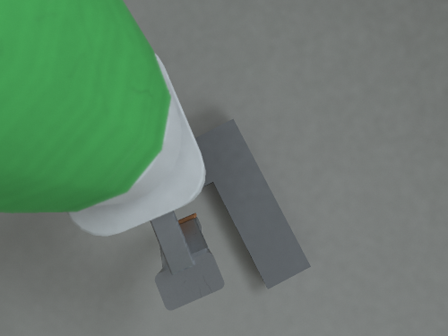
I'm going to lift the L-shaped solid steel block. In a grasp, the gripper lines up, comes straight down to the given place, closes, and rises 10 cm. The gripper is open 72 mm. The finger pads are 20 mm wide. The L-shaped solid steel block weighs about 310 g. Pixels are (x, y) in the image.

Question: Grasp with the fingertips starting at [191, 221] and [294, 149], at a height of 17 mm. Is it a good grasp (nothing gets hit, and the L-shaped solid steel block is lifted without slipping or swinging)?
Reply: No.
